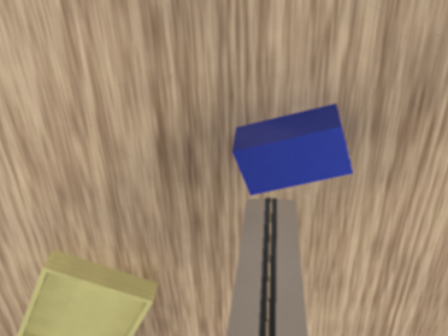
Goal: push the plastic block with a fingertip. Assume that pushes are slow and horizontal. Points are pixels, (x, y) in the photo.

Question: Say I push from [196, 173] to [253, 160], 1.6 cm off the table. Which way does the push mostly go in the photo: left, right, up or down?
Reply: right

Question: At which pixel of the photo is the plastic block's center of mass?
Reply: [293, 149]

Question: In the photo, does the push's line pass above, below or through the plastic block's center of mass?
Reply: Through it

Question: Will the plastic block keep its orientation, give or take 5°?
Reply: Yes.
